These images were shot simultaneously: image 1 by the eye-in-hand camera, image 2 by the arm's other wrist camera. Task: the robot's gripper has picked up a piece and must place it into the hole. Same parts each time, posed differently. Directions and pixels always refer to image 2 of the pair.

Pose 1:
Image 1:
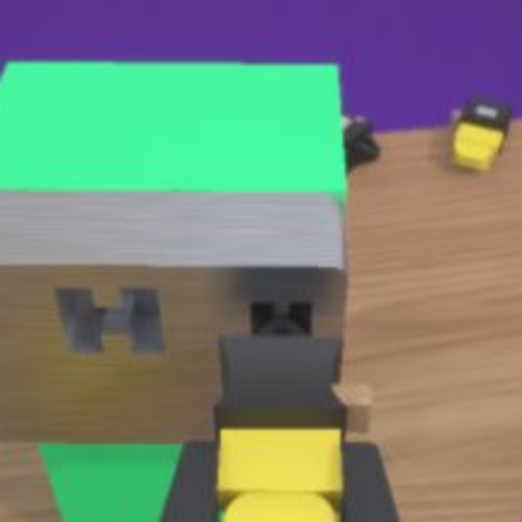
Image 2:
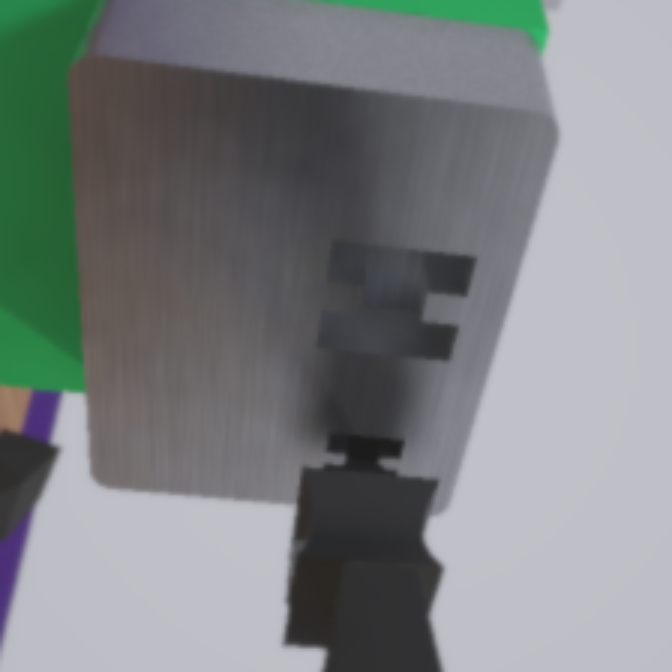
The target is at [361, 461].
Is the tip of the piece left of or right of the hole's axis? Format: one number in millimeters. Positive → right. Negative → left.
0.0
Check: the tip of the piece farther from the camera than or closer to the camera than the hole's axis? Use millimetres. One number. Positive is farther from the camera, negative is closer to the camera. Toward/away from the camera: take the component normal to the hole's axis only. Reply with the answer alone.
0.0
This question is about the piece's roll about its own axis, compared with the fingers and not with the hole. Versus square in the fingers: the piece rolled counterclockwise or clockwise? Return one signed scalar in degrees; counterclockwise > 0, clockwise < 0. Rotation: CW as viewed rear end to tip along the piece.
0

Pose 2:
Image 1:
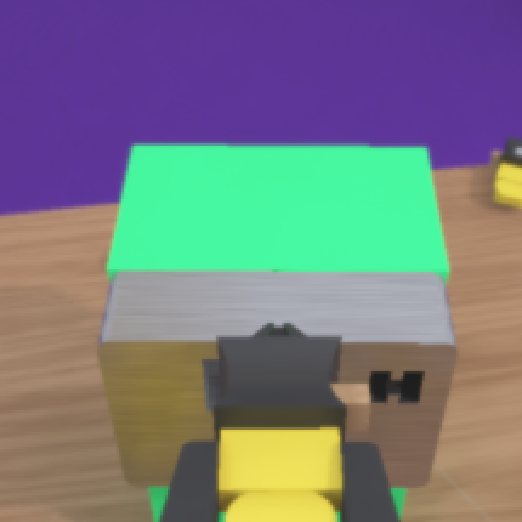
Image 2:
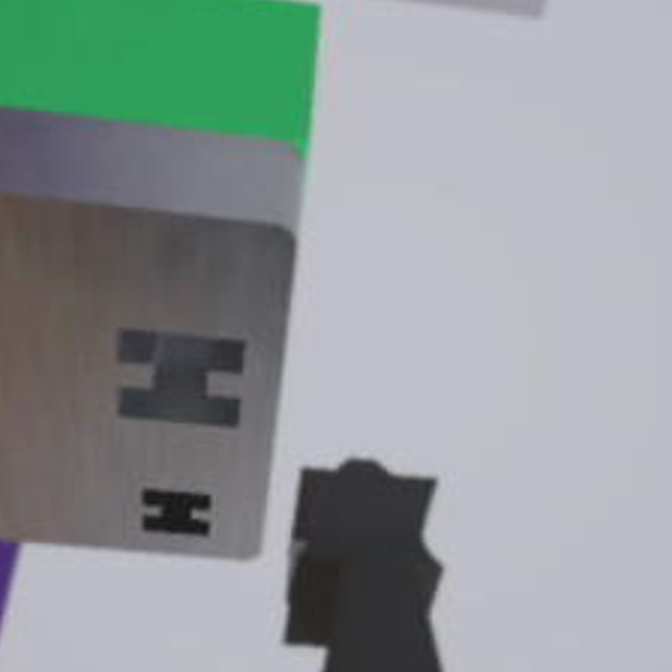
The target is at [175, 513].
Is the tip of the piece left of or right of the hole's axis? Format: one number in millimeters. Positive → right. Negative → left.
26.3
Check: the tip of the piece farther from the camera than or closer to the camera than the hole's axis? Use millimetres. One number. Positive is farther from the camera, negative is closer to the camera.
-23.0
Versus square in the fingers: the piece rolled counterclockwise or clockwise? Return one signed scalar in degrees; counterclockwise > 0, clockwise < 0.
0

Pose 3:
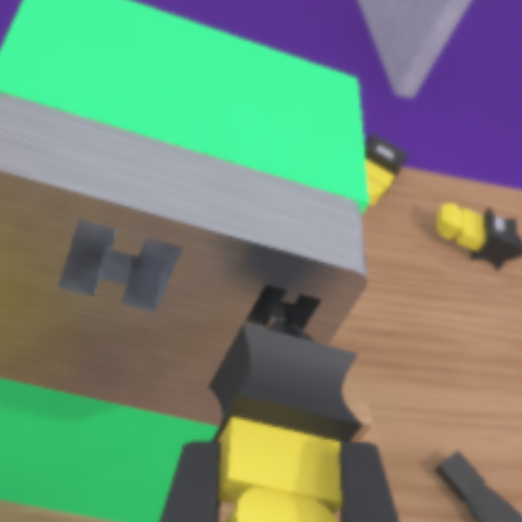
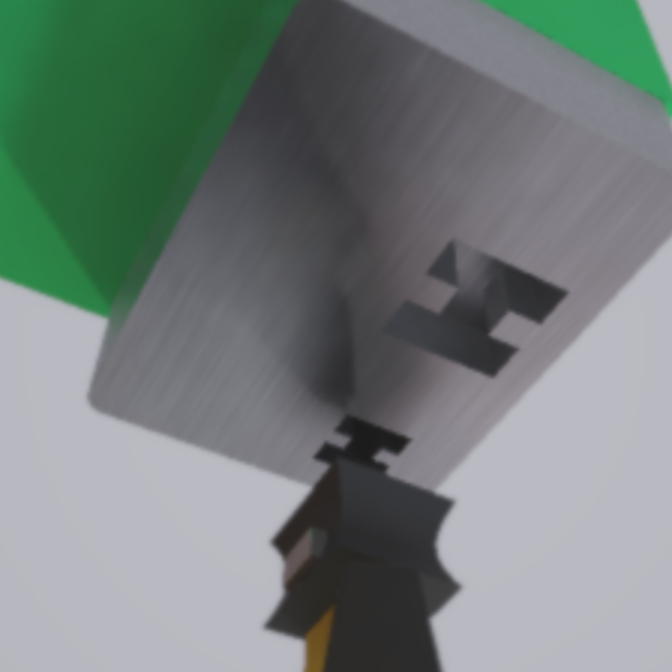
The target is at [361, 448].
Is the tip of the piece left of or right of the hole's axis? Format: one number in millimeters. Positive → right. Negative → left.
0.0
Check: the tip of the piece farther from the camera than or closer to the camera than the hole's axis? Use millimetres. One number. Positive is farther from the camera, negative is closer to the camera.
0.0
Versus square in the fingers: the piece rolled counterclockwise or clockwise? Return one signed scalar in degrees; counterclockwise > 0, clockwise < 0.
-21

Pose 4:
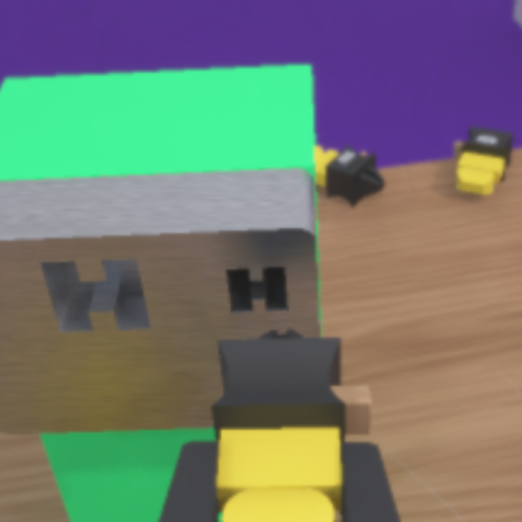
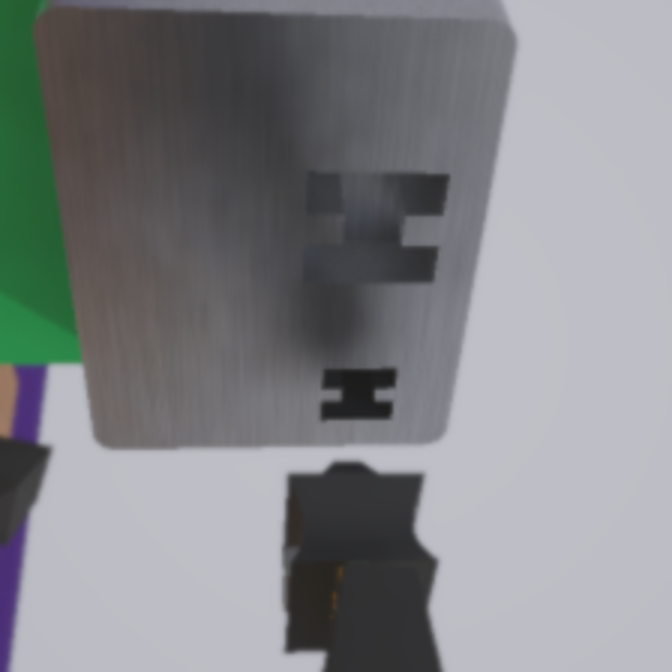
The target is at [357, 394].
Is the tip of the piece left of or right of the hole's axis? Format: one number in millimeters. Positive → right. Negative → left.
-2.7
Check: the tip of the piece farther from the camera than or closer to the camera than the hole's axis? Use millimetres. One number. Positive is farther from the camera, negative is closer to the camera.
4.1
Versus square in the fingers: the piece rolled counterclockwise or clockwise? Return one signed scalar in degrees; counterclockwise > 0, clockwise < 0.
3

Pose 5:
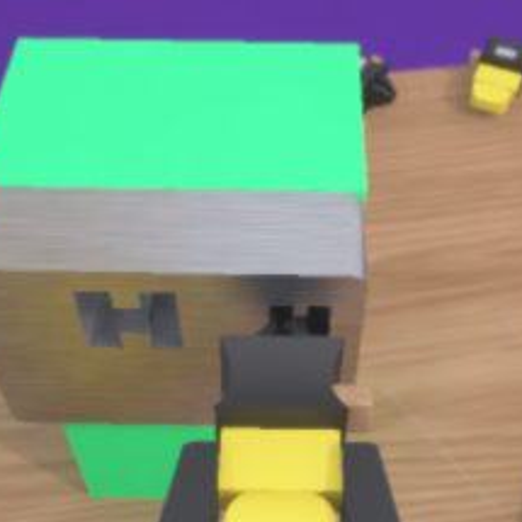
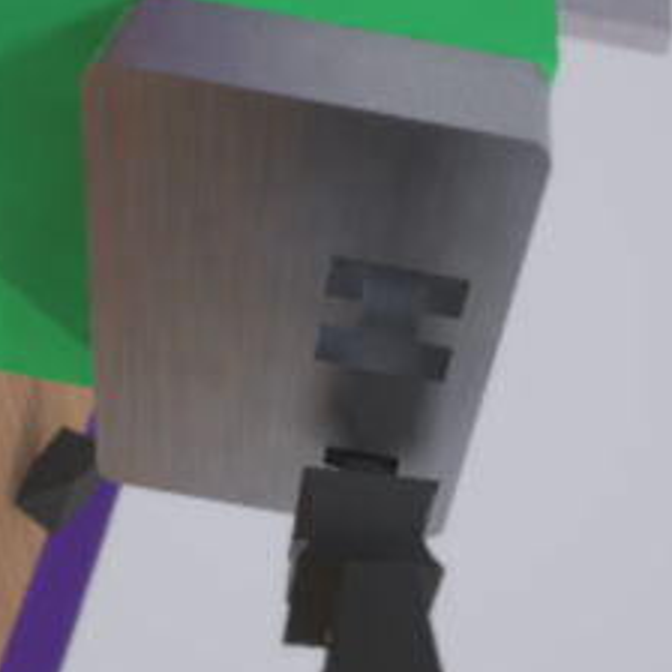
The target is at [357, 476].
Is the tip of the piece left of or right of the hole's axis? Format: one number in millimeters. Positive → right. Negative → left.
0.4
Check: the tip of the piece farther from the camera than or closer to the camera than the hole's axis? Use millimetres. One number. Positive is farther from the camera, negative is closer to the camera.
-3.2
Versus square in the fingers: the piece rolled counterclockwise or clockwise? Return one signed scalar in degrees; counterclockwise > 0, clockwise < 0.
-1
